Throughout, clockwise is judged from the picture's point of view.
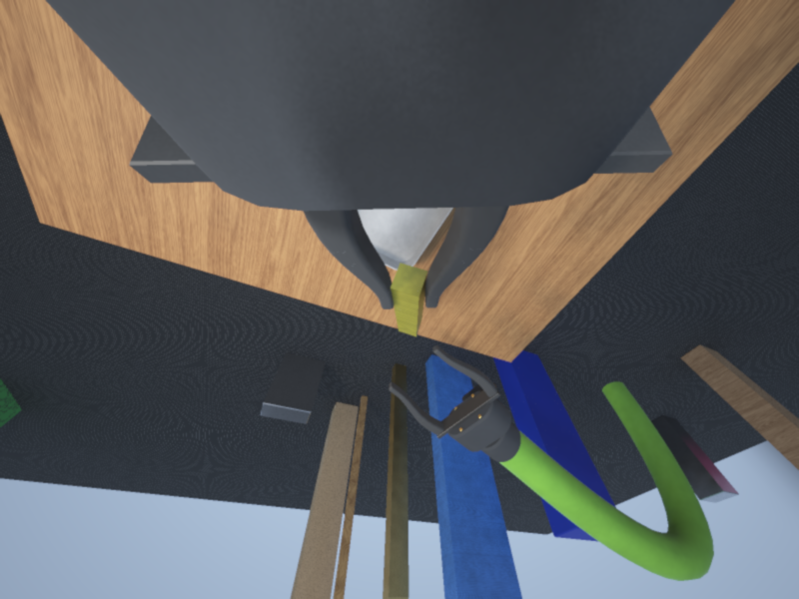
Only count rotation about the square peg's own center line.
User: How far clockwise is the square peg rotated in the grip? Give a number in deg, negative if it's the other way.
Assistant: 20
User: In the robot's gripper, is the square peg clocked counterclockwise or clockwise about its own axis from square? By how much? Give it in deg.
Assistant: Clockwise, 20 degrees
